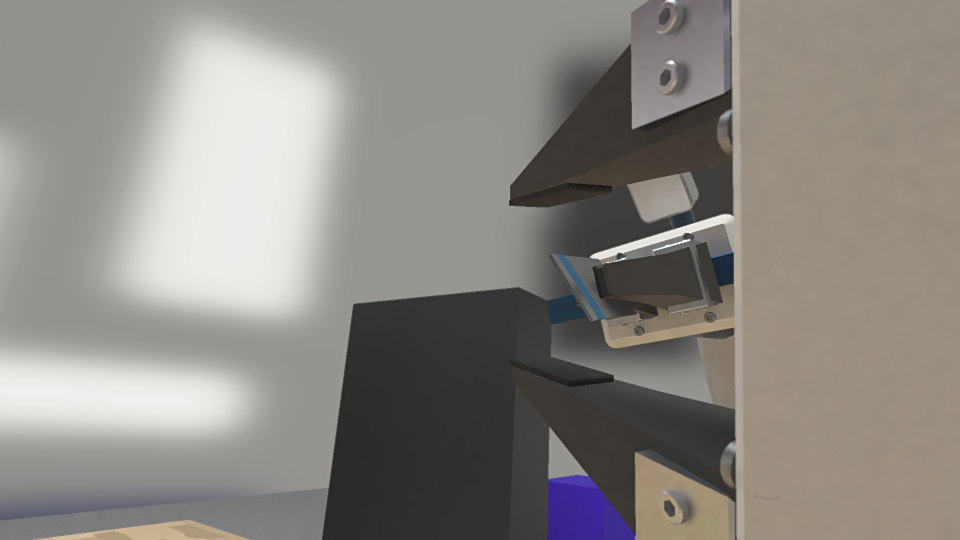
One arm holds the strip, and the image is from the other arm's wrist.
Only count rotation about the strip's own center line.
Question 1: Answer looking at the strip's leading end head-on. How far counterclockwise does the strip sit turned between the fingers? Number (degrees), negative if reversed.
22
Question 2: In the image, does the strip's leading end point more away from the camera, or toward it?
toward
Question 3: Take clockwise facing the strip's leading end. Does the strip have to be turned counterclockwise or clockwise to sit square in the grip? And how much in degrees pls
22 degrees clockwise
